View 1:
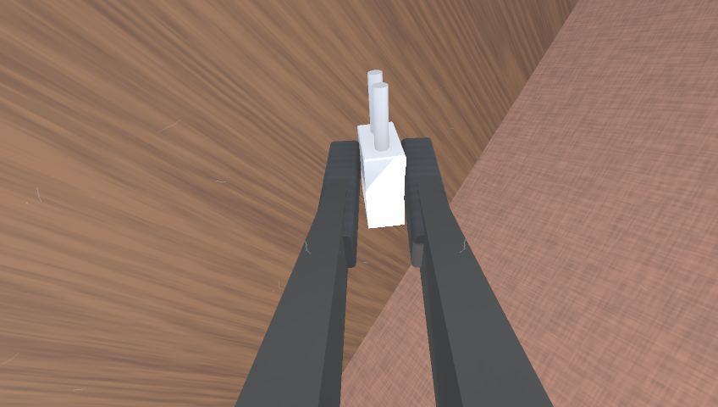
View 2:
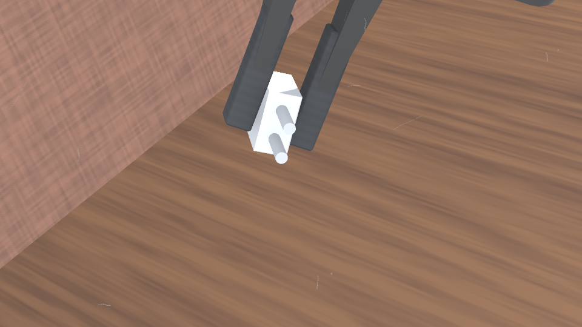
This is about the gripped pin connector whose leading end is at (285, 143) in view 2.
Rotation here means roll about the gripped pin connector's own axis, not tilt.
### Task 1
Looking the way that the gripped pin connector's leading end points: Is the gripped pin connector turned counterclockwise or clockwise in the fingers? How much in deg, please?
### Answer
7° clockwise

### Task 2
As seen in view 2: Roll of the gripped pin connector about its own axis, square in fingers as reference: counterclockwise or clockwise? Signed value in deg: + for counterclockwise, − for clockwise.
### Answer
+7

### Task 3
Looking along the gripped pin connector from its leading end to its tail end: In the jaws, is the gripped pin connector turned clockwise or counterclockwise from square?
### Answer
counterclockwise

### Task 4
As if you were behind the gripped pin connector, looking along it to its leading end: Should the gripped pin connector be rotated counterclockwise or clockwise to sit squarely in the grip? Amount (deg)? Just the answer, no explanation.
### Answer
7° counterclockwise
